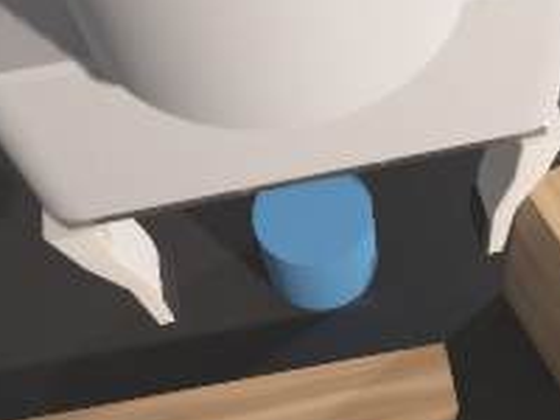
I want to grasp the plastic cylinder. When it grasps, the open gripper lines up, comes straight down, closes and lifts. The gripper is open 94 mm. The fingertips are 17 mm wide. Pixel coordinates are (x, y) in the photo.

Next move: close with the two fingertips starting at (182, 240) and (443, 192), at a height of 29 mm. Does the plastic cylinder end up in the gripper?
Yes
